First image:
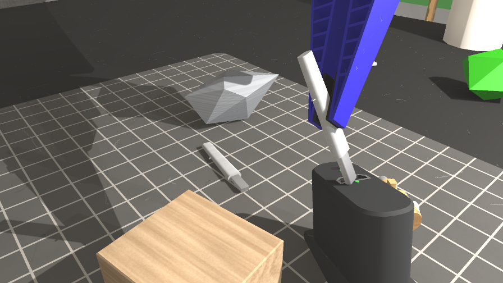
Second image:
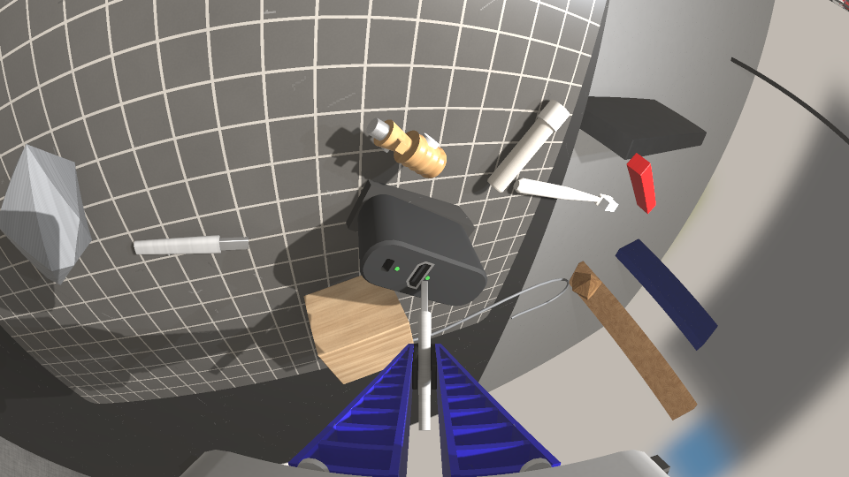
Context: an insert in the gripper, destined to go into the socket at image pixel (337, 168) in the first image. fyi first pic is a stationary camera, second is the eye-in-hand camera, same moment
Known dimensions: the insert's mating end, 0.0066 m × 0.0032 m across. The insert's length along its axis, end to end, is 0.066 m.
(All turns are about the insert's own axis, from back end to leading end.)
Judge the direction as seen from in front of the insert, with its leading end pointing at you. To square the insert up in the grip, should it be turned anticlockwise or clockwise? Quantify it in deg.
0 deg
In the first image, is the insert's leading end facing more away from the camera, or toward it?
away
